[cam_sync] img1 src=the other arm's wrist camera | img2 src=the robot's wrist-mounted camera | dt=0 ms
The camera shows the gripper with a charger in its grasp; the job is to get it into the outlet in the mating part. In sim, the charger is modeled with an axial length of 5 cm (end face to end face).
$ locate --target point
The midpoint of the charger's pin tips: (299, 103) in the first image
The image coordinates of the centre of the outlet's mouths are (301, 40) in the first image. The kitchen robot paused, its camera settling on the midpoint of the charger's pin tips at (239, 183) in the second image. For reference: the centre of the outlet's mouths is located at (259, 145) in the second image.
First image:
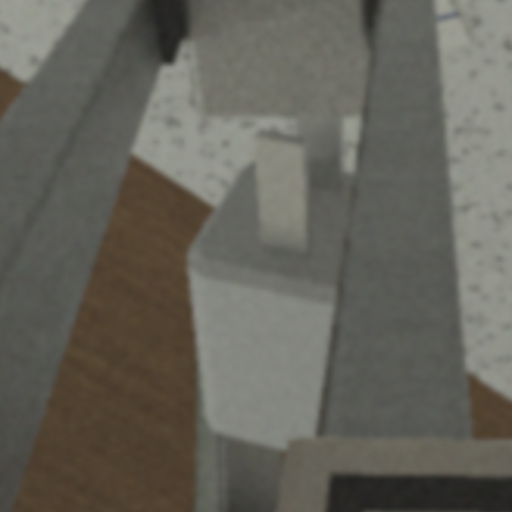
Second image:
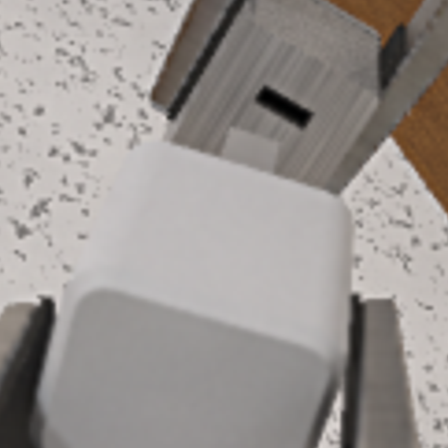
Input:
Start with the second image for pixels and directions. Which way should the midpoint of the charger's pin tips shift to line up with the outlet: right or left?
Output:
right

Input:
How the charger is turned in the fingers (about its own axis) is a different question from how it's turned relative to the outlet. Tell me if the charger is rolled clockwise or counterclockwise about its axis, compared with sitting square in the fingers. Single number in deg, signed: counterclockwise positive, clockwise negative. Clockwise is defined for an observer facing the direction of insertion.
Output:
-20

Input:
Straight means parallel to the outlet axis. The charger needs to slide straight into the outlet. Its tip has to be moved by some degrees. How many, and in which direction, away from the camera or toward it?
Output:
2 degrees, toward the camera.

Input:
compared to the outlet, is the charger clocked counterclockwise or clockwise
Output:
counterclockwise

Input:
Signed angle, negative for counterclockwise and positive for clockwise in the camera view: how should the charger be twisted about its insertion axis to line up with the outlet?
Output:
14°
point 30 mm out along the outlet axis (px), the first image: (317, 224)
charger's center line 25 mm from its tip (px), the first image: (307, 253)
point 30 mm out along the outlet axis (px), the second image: (236, 258)
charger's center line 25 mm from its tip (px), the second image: (215, 278)
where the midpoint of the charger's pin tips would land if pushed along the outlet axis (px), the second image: (247, 147)
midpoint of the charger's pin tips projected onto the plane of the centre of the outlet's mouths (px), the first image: (293, 34)
